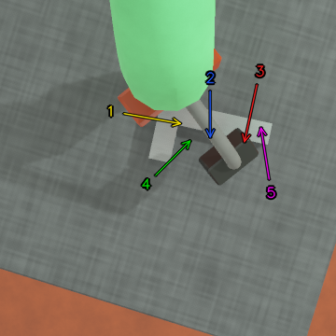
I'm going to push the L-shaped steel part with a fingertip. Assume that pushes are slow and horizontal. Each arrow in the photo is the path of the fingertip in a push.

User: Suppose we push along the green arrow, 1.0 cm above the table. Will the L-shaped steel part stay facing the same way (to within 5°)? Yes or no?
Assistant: Yes
